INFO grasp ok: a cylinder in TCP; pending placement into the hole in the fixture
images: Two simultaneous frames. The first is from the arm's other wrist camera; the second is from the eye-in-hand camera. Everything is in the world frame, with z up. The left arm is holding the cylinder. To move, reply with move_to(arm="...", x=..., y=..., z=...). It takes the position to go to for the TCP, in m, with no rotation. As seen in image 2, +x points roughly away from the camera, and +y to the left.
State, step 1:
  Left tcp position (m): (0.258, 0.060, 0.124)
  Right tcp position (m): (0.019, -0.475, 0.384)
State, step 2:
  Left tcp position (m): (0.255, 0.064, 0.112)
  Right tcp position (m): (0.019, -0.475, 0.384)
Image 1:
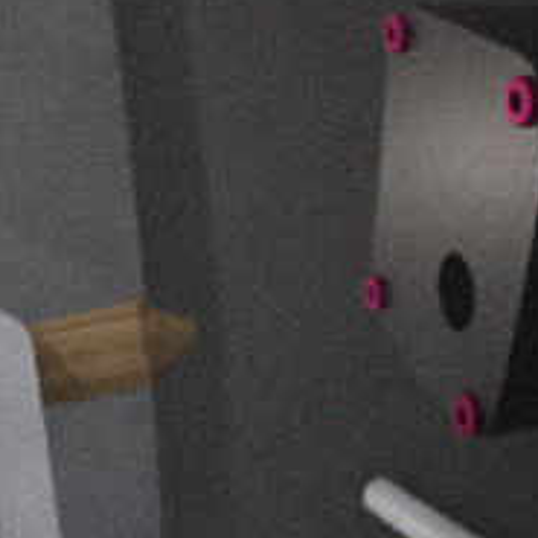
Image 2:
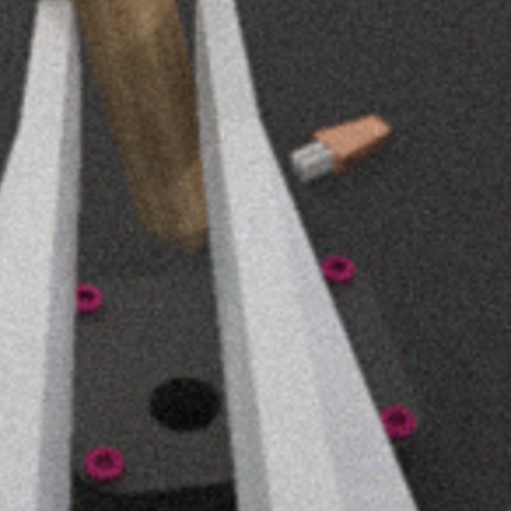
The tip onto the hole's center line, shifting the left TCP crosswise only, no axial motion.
move_to(arm="left", x=0.258, y=0.064, z=0.112)
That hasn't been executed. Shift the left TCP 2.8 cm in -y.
move_to(arm="left", x=0.255, y=0.036, z=0.112)
